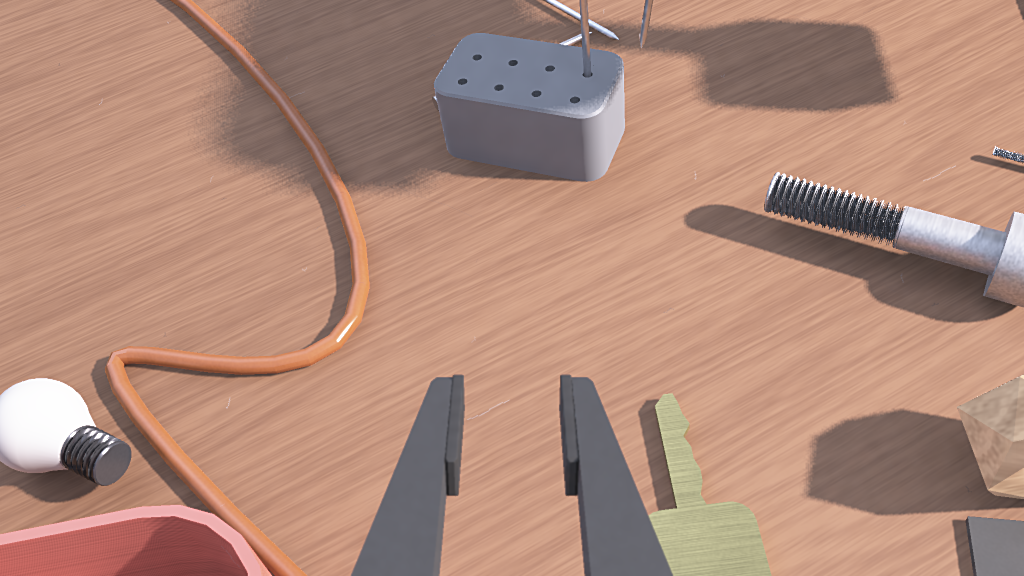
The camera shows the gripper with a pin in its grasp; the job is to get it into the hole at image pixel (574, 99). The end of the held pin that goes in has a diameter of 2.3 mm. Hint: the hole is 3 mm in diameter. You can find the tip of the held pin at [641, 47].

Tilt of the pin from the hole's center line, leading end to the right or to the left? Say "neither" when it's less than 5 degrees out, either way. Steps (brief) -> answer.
Leading end at [641, 47]
10 mm back along its center line: [646, 19]
If it were straight, that would be at [641, 19]
The difference has a component of 4.8 px to the right
At about 3.47 px/mm, that's 4.8 / 3.47 = 1.4 mm
Its top leans asin(1.4 / 10) = 8° that way, so its leading end points to the left
Answer: Left

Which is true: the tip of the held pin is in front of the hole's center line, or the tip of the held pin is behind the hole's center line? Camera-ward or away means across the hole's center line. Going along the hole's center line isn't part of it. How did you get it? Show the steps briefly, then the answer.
Leading end at [641, 47], hole at [574, 99]
Gap along the axis ≈ 3.2 mm
Pushed straight in, it lands at [641, 56]
Its miss has a component of 39.9 px away from the viewer
Scale that way ≈ 2.16 px/mm
Offset = 39.9 / 2.16 = 18.5 mm
Answer: Behind
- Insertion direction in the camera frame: [0.10, 0.63, 0.77]
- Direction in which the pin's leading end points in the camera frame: [-0.03, 0.62, 0.78]
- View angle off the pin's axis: 53 degrees
